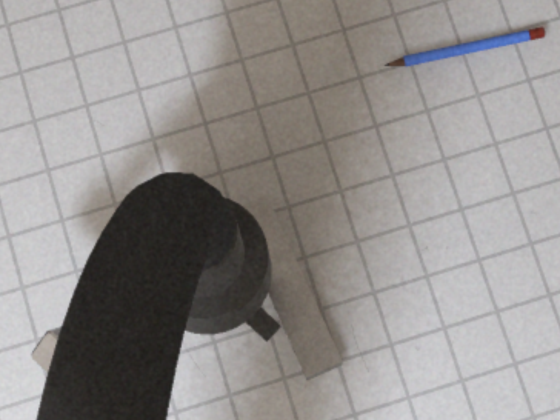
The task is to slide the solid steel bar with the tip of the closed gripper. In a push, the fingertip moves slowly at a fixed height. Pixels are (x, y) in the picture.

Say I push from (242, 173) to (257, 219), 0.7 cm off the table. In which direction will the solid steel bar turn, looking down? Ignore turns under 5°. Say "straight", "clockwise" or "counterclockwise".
straight
